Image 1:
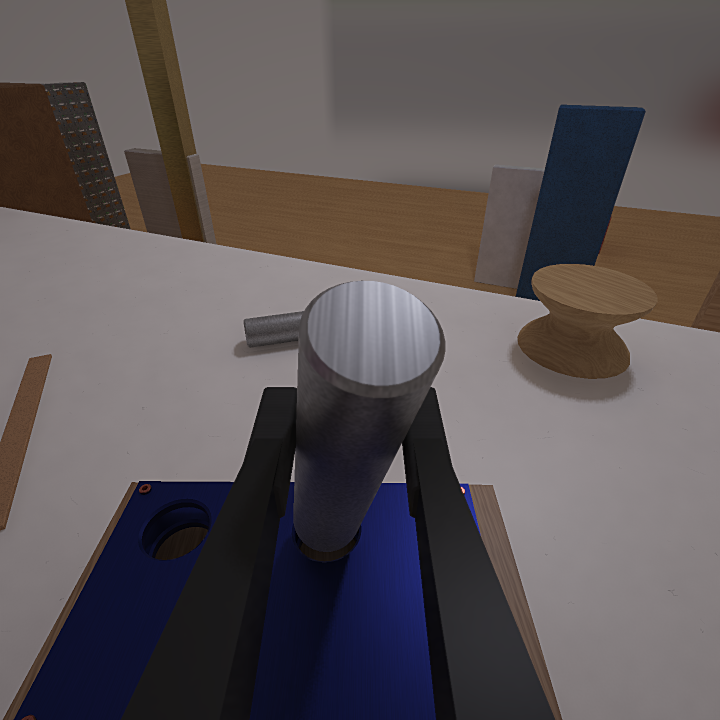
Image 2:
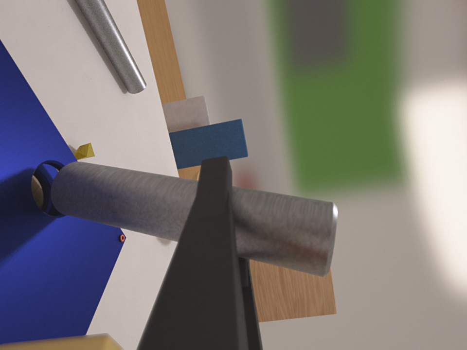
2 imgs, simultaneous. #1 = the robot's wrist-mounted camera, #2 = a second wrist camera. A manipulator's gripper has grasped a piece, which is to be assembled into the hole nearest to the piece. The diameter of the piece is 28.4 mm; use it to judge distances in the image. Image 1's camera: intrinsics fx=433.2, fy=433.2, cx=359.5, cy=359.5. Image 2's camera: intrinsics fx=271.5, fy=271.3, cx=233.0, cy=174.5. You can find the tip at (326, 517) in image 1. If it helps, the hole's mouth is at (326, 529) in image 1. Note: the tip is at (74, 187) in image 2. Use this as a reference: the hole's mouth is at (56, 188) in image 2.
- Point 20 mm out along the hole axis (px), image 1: (324, 500)
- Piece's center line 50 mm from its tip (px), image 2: (156, 204)
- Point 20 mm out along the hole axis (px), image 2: (91, 182)
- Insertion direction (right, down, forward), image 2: [-0.98, 0.17, 0.11]
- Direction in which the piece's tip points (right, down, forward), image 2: [-0.94, -0.14, 0.30]
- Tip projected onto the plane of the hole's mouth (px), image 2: (55, 191)
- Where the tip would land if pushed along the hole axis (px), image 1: (327, 531)

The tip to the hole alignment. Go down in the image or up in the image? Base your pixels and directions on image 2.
Up

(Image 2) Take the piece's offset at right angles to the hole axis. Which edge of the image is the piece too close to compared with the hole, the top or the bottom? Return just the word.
bottom

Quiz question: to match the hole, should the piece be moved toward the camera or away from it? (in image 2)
Away from it

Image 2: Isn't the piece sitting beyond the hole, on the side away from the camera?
No

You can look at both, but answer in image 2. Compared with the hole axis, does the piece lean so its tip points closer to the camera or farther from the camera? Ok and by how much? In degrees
Farther, 13°

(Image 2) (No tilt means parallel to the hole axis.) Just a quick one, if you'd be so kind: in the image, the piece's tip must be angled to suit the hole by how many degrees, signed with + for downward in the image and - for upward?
+17°

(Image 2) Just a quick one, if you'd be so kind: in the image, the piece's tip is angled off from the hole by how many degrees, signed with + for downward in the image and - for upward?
-17°
